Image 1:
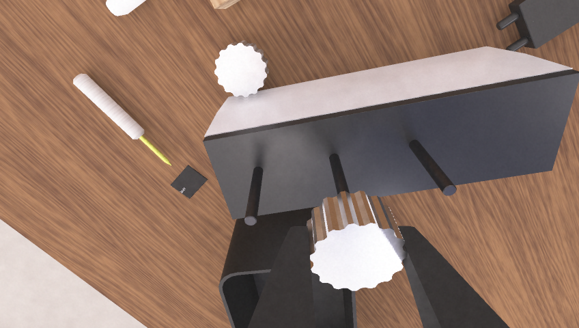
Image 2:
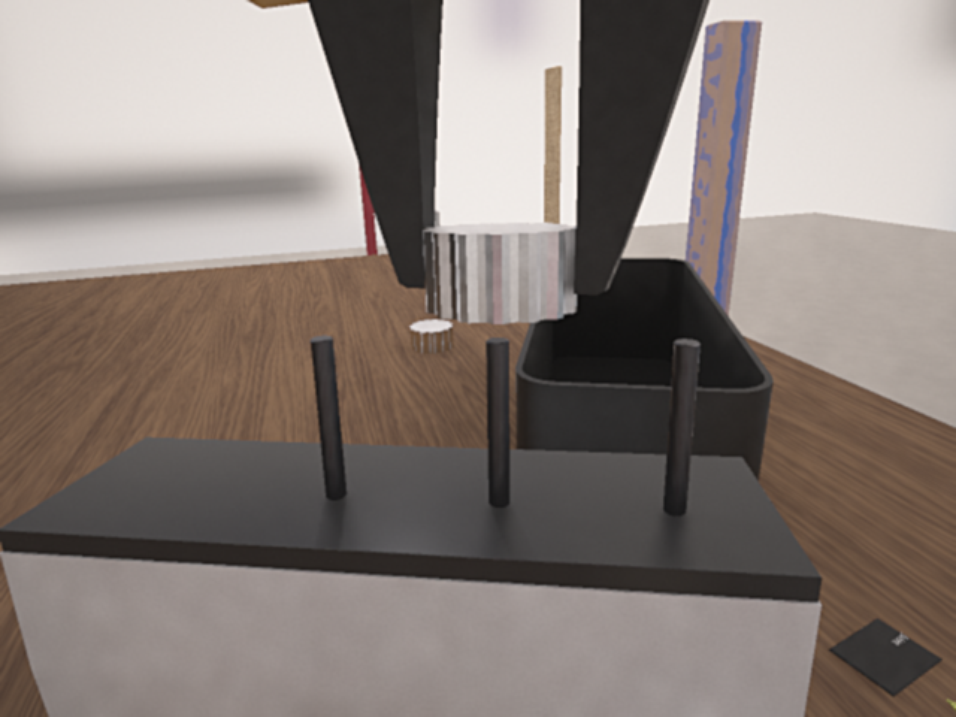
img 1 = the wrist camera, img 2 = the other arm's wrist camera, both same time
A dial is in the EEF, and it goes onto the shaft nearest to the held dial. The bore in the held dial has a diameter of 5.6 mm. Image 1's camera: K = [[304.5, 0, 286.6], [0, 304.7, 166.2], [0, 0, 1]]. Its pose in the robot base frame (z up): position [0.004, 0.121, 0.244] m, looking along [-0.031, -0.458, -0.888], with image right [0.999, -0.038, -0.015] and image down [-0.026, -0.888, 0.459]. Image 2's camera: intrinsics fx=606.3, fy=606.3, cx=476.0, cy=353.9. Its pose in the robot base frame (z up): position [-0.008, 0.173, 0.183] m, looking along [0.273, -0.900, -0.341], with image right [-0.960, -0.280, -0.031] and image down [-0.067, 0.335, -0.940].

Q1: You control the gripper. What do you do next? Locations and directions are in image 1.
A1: Shift the dial 1 mm right and 4 mm towards the camera. Then guide it straight on.
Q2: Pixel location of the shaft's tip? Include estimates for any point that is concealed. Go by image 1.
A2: (346, 206)
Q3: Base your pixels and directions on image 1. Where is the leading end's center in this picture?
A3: (349, 224)
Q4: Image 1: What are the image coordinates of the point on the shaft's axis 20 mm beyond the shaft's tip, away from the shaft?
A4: (356, 242)
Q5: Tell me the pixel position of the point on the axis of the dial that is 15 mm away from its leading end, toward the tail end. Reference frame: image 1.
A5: (356, 253)
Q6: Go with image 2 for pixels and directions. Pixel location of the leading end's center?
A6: (501, 307)
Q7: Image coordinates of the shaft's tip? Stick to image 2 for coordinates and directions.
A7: (497, 339)
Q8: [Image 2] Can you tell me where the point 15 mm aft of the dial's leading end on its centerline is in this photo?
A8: (500, 240)
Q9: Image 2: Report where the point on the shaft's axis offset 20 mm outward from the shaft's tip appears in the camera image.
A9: (496, 250)
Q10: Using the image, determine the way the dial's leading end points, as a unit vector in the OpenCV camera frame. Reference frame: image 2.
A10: [0.02, 0.96, 0.27]
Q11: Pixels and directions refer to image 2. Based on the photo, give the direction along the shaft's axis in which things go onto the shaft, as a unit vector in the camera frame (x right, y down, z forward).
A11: [0.02, 0.96, 0.27]
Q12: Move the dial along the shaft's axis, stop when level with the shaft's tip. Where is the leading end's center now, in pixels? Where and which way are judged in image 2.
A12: (501, 335)
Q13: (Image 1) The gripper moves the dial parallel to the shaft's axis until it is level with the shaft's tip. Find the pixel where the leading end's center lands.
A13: (346, 214)
